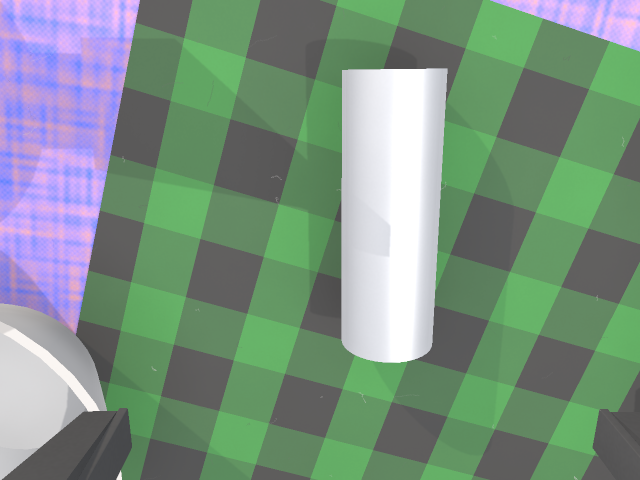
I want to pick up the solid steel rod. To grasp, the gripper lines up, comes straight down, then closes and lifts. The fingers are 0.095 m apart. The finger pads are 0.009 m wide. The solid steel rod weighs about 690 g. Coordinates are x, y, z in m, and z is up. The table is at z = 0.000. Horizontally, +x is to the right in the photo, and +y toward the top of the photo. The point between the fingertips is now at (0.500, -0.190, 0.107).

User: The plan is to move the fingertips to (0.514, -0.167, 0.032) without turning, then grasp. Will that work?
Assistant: No.
